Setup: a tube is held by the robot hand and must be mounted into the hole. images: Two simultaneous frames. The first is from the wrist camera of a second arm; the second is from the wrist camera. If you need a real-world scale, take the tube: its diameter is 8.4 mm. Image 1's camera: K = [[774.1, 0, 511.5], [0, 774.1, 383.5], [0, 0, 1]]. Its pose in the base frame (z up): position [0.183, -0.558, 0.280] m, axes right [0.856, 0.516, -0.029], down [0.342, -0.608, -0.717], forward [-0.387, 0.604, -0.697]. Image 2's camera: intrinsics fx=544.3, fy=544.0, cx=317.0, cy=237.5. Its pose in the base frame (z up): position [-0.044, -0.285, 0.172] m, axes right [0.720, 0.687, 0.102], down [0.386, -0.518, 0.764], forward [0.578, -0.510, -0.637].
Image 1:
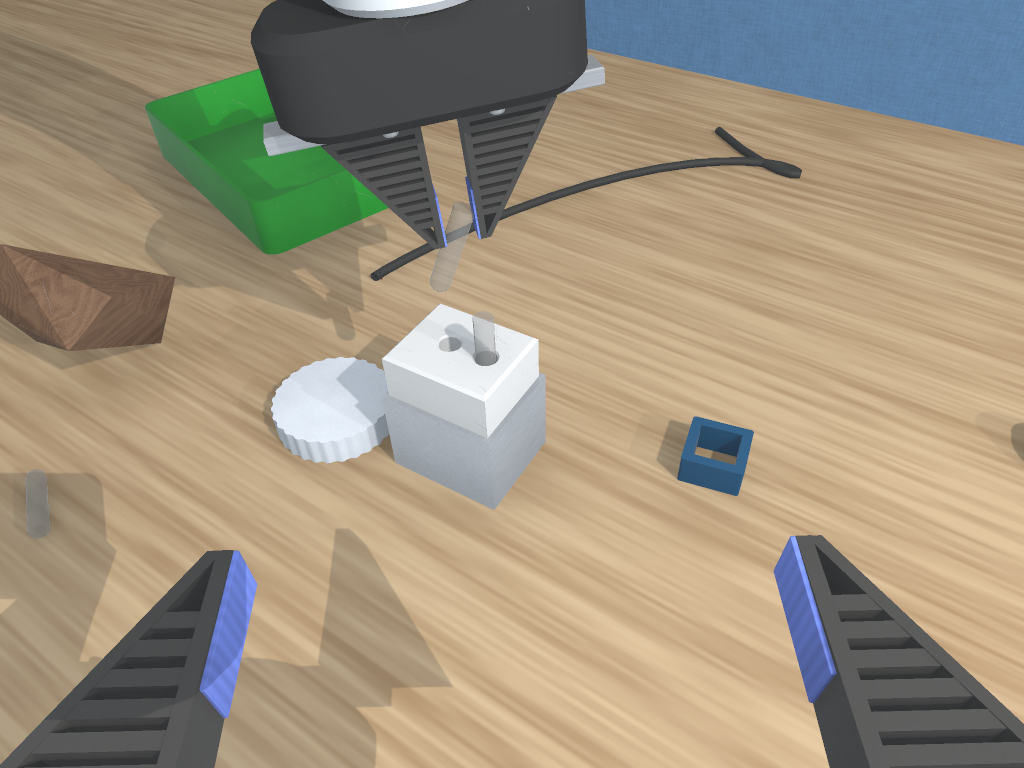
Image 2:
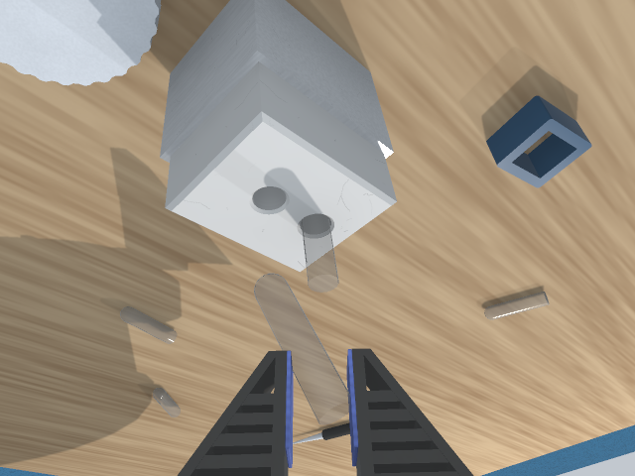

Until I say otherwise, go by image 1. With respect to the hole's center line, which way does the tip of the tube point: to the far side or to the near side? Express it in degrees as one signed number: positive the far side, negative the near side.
-1
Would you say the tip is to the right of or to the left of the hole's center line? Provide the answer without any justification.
Left
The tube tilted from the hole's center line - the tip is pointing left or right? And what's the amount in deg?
Left, 21°
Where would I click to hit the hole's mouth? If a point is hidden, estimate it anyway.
[449, 342]
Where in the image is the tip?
[437, 289]
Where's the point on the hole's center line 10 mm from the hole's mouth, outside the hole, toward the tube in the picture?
[447, 324]
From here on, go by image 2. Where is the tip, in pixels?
[264, 277]
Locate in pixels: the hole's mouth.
[269, 200]
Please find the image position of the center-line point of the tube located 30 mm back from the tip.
[320, 382]
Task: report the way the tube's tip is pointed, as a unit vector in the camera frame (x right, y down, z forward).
[-0.45, -0.69, 0.56]
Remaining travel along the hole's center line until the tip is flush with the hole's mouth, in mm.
27 mm
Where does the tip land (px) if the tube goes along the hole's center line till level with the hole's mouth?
[260, 197]
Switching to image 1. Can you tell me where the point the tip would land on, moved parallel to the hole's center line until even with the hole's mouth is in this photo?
[444, 341]
